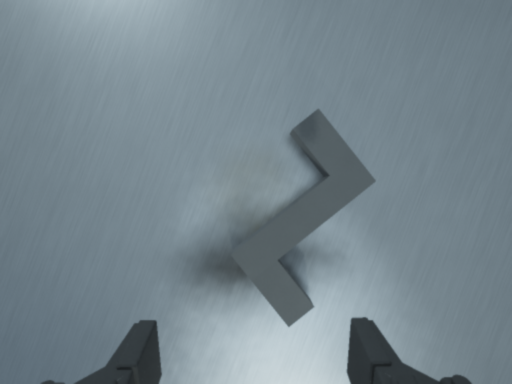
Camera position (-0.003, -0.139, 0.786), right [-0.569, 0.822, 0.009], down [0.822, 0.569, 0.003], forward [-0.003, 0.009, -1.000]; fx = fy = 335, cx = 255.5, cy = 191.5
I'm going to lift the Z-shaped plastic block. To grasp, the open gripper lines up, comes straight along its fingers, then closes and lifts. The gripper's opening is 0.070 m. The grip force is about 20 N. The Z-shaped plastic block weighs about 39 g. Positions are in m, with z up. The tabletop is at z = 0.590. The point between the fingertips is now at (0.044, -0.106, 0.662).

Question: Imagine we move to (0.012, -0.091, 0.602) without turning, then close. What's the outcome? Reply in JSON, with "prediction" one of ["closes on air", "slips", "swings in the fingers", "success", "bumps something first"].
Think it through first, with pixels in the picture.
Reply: Open fingertips: (245, 263) and (373, 262)
Their height above the table: 0.012 m
Way in: a finger hits the Z-shaped plastic block at (244, 272).
Answer: {"prediction": "bumps something first"}

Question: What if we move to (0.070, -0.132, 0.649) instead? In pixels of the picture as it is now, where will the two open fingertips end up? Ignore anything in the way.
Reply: (79, 349) and (251, 346)

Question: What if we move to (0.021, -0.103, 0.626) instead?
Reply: (213, 275) and (360, 273)

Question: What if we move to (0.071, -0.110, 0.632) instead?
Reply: (137, 360) and (289, 358)

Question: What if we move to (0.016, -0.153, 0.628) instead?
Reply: (131, 207) and (280, 206)
